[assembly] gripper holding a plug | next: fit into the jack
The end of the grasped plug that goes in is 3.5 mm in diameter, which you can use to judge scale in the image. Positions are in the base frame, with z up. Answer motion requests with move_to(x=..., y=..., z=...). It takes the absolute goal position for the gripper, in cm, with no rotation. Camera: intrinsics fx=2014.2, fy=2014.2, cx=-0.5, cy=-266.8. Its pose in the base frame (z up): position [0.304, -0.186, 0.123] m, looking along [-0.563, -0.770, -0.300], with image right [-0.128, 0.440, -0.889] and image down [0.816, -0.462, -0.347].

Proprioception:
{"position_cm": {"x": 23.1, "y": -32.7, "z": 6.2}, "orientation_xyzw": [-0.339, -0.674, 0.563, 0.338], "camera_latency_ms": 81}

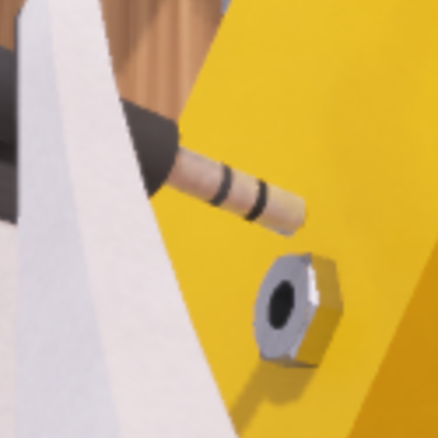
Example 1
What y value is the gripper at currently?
-32.7 cm

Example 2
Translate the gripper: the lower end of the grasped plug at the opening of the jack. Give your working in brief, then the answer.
Now at {"x": 23.1, "y": -32.7, "z": 6.2}
Move by {"x": 0.6, "y": -0.5, "z": -0.2}
x: 23.1 + 0.6 = 23.7
y: -32.7 - 0.5 = -33.2
z: 6.2 - 0.2 = 6.0
Answer: move_to(x=23.7, y=-33.2, z=6.0)

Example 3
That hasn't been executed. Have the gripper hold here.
move_to(x=23.1, y=-32.7, z=6.2)
